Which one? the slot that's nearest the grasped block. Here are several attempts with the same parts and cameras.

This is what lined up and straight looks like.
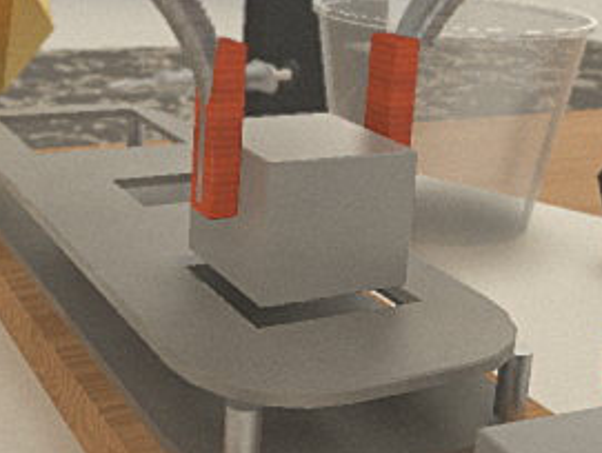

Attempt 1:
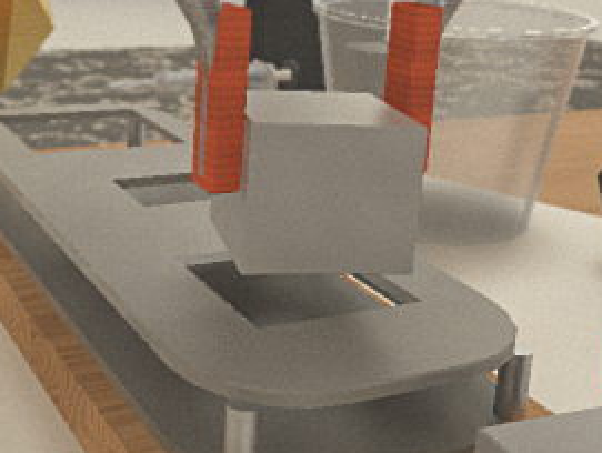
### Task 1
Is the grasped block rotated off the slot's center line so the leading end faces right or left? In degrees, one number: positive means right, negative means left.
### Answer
-1

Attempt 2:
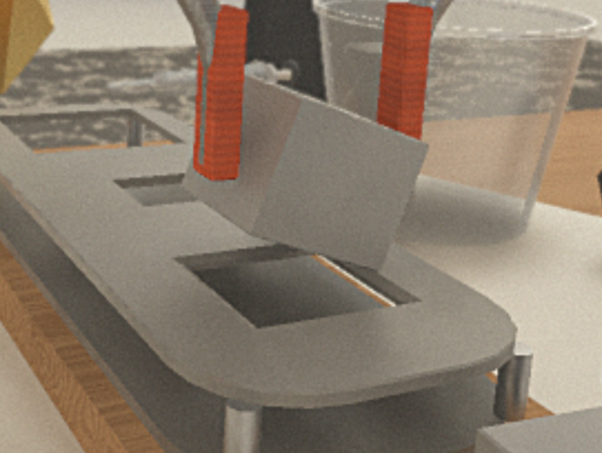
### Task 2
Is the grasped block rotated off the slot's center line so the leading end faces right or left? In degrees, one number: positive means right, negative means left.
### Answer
-17

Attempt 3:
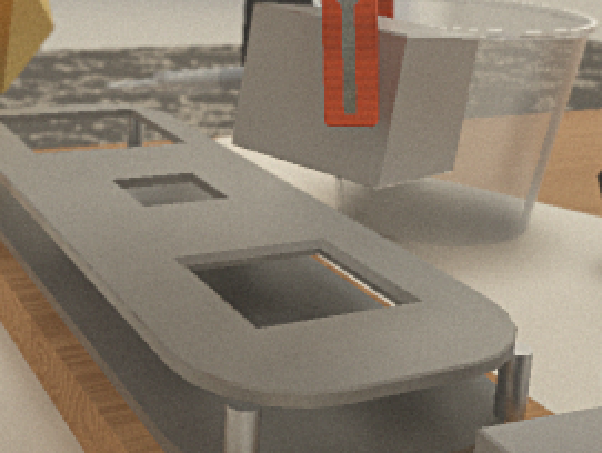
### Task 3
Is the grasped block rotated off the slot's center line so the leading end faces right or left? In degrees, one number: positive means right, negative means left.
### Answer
-6
